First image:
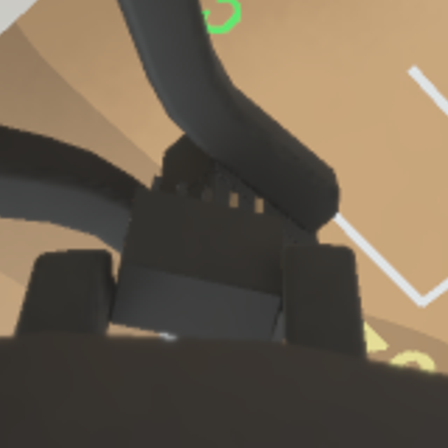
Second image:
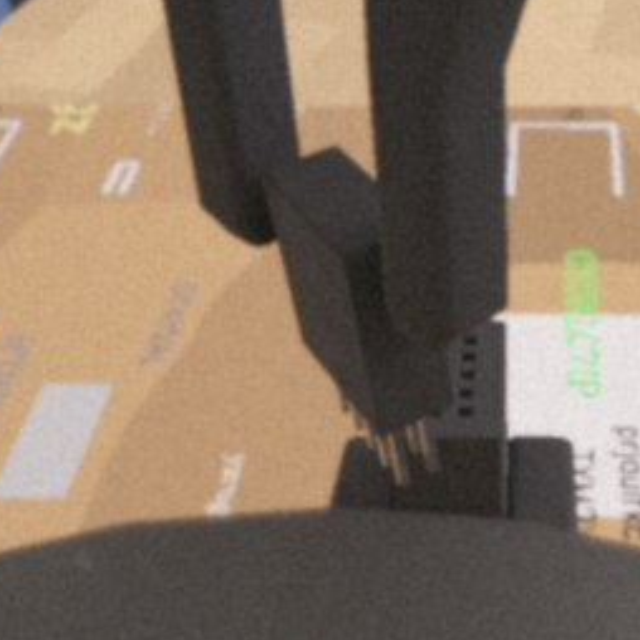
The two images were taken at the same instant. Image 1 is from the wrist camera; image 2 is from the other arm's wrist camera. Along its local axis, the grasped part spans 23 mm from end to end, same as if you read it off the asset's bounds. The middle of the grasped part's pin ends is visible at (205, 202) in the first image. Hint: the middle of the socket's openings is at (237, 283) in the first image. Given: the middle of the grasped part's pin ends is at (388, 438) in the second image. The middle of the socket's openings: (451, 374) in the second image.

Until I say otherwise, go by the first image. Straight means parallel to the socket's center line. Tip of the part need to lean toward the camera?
Yes
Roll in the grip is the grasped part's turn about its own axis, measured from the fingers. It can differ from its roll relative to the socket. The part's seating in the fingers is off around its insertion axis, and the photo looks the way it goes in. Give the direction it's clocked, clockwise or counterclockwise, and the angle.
clockwise, 15°
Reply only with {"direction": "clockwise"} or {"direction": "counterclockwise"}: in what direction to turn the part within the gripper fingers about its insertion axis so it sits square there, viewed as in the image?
{"direction": "counterclockwise"}
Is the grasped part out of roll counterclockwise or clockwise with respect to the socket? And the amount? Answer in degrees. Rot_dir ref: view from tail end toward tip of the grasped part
counterclockwise, 32°
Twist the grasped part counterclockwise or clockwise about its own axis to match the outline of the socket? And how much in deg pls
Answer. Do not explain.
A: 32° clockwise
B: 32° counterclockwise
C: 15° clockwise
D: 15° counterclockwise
A
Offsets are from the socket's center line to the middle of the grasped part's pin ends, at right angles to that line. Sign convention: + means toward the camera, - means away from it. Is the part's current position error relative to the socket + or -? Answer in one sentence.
The error is +.
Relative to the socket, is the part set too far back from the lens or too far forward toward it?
Too far forward toward the lens, 9.5 mm.
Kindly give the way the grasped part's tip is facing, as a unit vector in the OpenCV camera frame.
[-0.08, -0.36, 0.93]
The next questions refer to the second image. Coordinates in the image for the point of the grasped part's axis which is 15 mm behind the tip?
(357, 285)
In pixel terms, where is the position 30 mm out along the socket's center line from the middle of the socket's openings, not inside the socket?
(436, 34)
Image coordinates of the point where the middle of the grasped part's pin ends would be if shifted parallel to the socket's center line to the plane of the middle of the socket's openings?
(388, 442)
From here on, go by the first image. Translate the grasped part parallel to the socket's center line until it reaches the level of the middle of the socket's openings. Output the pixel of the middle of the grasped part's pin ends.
(205, 200)
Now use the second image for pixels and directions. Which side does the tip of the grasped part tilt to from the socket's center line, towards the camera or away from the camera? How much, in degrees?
away, 3°
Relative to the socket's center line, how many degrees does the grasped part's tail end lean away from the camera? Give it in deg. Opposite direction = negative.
-3
